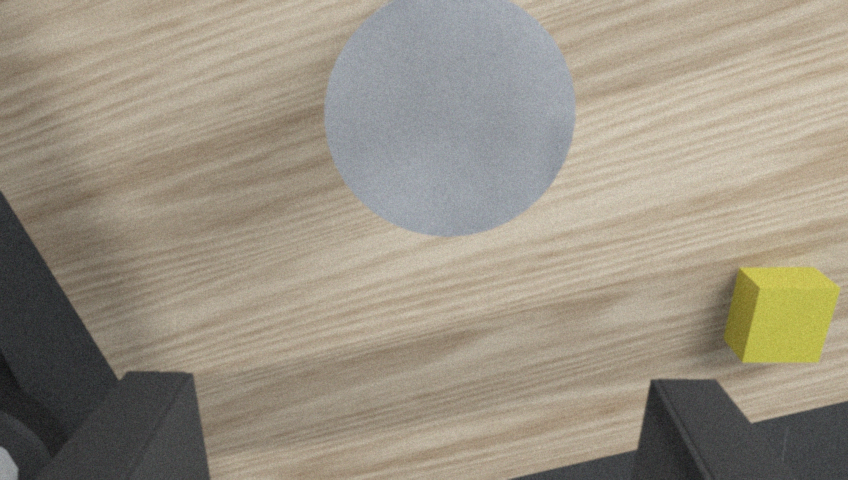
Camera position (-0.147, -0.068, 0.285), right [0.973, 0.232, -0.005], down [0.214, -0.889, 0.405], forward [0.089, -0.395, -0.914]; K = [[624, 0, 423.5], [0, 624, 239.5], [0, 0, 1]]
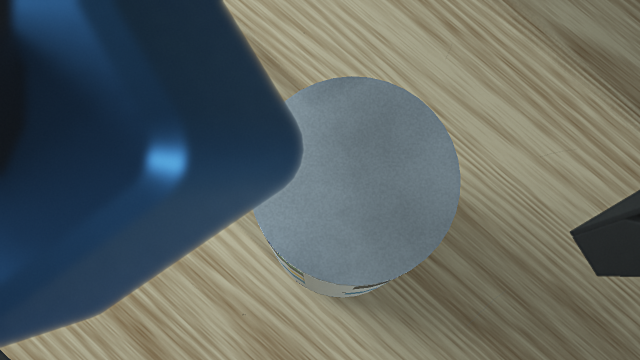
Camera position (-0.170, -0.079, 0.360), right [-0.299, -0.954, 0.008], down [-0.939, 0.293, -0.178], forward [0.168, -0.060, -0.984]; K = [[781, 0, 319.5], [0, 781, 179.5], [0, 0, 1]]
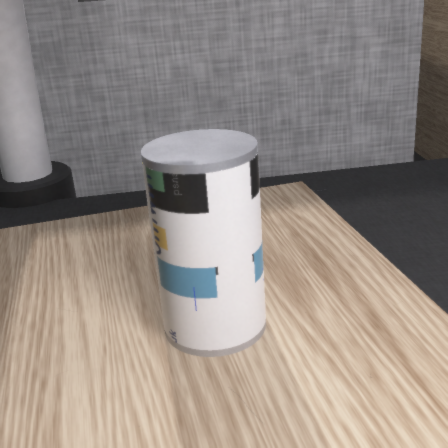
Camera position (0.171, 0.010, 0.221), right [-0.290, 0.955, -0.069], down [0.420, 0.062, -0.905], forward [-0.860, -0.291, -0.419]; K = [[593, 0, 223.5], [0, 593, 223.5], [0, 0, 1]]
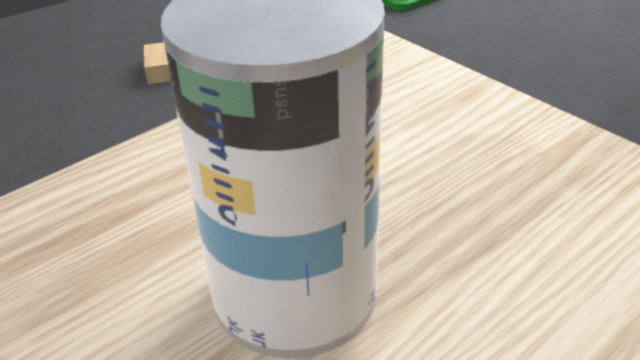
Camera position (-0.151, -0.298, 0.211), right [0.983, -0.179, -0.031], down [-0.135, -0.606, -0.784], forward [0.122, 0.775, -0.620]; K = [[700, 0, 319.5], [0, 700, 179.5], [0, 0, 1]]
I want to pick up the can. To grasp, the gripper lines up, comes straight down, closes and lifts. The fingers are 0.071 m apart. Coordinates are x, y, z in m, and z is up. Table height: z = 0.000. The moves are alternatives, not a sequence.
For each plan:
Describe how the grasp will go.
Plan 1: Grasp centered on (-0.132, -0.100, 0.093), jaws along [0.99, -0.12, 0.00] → It's held firmly, and lifts cleanly.
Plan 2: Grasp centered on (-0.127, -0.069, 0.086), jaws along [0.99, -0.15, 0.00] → It slips out as the fingers close.
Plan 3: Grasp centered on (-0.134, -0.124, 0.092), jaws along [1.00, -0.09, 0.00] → It's held firmly, and lifts cleanly.
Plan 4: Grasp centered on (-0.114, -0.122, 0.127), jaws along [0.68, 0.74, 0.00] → The fingers miss it, and close on air.
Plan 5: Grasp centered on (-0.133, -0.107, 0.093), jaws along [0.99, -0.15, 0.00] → It's held firmly, and lifts cleanly.
